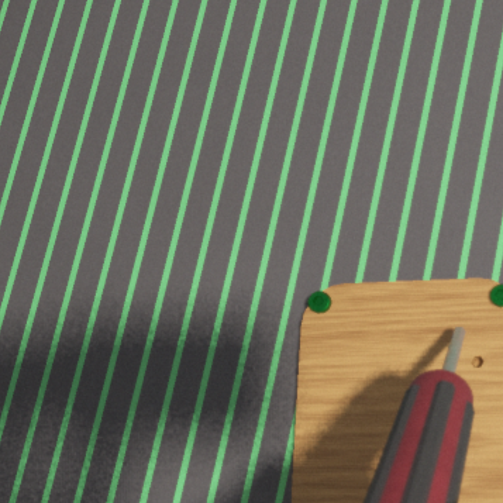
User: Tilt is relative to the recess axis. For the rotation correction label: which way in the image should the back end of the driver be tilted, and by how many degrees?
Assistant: Left, 7°

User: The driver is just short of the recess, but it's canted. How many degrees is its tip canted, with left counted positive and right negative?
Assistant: +7°

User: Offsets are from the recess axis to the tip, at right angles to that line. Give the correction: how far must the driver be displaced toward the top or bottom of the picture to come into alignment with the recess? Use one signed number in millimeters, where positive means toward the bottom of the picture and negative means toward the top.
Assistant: +6.9 mm

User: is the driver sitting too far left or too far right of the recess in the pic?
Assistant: too far left

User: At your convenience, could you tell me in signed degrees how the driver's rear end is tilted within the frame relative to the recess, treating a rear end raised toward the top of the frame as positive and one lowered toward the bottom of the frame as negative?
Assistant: -32°

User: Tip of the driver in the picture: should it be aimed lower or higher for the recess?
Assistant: lower

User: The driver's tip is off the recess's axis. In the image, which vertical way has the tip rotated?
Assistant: Up
